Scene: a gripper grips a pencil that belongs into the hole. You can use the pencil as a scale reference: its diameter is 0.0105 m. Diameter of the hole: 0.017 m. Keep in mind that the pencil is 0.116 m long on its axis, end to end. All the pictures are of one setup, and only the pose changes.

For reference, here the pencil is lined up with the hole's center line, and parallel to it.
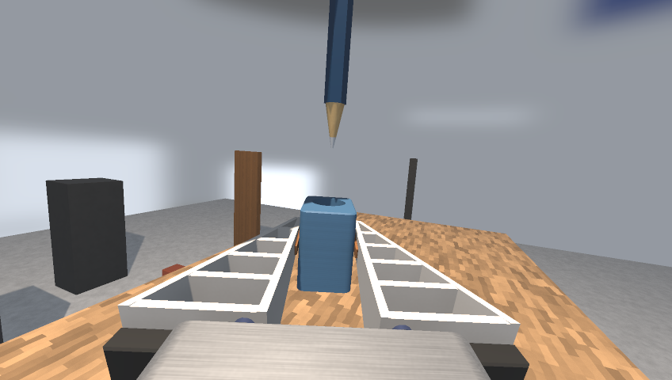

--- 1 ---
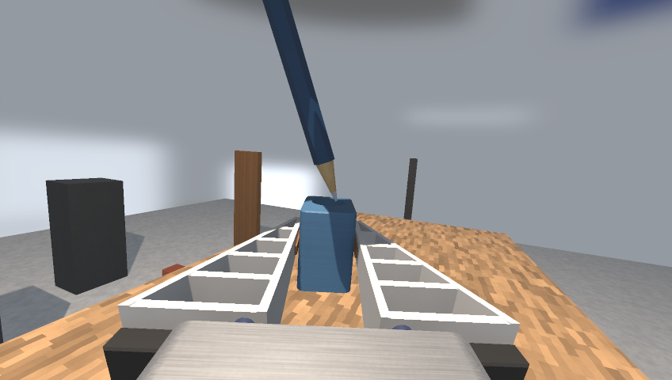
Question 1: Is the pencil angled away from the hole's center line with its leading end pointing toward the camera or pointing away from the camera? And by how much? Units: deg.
Away, 5 deg
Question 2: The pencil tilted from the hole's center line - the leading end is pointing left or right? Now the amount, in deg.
Right, 20 deg
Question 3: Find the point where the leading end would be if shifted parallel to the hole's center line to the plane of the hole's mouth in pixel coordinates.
(336, 202)

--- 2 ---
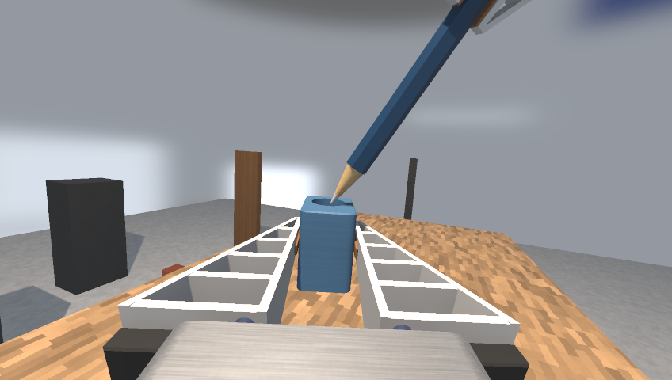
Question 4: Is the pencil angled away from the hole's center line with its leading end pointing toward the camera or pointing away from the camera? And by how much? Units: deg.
Away, 7 deg
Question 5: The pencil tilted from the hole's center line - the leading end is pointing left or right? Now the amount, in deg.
Left, 30 deg
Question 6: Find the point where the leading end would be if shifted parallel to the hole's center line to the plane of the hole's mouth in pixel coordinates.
(331, 204)

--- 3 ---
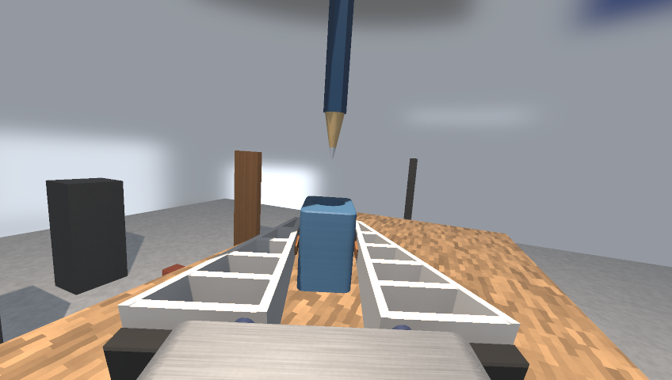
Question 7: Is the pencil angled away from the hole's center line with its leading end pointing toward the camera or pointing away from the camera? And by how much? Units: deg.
0 deg
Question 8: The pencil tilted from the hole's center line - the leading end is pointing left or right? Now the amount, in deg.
0 deg
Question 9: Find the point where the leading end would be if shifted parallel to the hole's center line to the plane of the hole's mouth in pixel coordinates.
(329, 204)

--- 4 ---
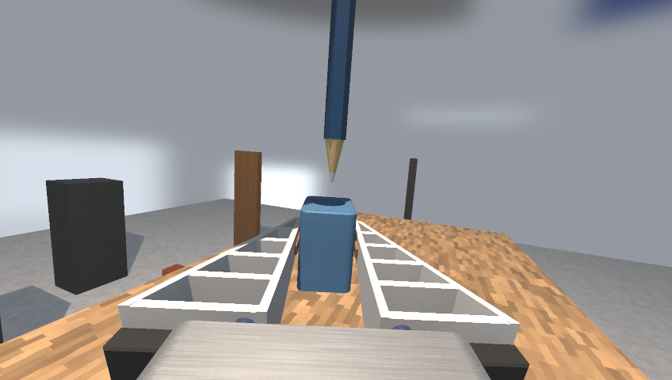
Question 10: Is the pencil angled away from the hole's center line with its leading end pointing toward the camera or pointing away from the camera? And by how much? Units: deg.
0 deg
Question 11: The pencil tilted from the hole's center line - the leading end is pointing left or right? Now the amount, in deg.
0 deg
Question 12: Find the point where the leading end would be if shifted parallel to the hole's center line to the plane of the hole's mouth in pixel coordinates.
(330, 203)

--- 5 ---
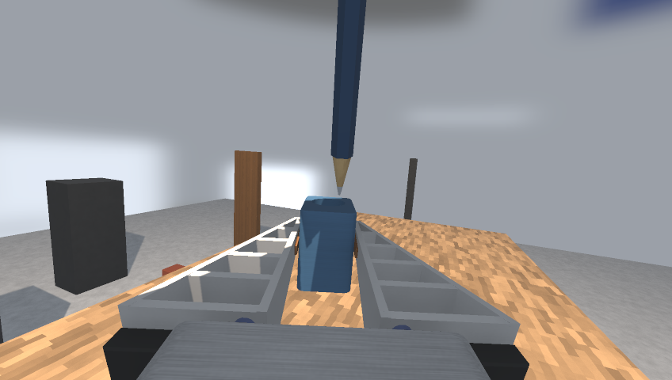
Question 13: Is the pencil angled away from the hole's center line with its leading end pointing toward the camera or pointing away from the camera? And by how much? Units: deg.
Away, 16 deg
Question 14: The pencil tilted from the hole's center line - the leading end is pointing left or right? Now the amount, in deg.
Right, 1 deg
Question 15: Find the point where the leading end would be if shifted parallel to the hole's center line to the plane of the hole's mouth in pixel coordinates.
(338, 202)

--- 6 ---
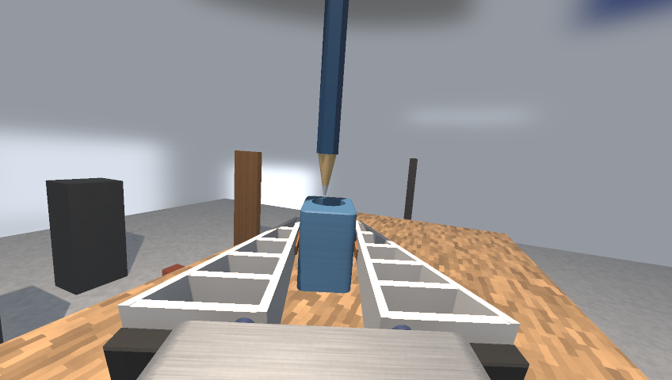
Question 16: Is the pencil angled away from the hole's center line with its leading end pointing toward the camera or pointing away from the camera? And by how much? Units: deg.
0 deg
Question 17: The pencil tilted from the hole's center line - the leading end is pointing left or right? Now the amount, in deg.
0 deg
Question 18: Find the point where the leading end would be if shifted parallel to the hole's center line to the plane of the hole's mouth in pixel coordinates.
(324, 201)

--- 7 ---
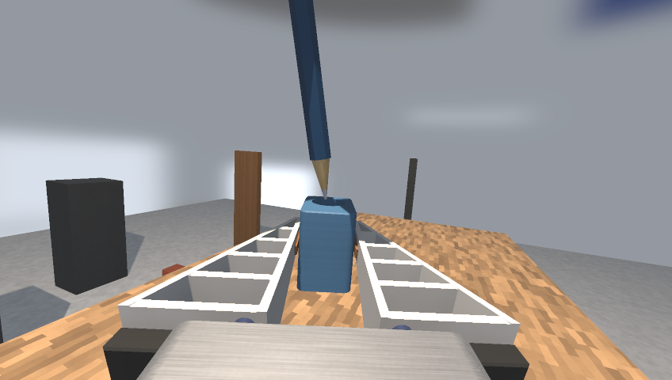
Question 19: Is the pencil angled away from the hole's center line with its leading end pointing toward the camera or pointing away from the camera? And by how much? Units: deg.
Away, 3 deg
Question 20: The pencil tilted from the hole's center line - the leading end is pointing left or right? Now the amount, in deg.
Right, 10 deg
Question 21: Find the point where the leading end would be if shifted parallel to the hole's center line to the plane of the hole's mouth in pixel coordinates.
(325, 200)
